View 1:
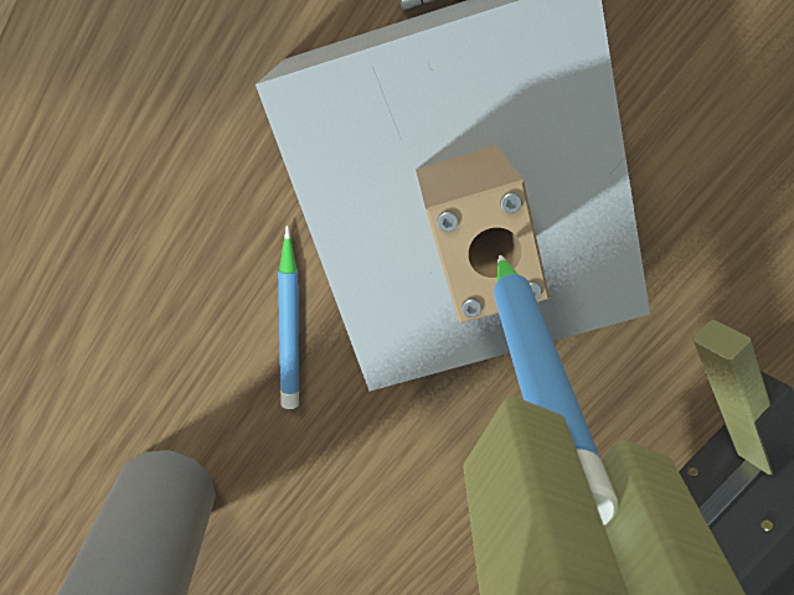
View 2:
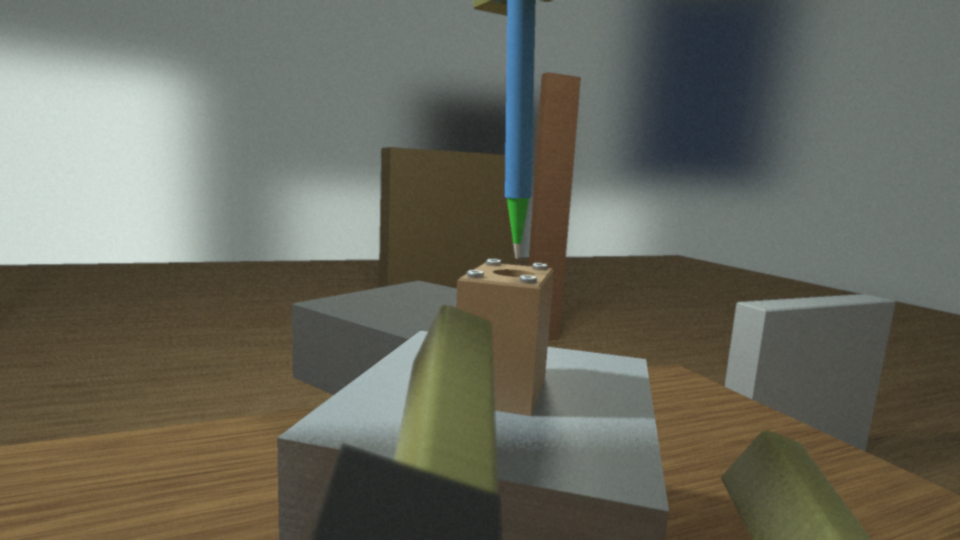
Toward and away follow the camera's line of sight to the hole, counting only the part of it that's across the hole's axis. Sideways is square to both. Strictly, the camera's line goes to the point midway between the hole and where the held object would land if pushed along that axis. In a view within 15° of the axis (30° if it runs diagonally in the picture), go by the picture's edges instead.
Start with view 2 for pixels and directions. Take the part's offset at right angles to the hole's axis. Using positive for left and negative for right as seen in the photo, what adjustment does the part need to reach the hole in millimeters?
+1.0 mm
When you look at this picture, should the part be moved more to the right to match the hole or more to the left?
left
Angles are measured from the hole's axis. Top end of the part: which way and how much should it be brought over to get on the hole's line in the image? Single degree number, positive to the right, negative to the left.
3°
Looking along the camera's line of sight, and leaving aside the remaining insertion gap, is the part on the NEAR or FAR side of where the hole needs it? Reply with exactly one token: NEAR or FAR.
FAR
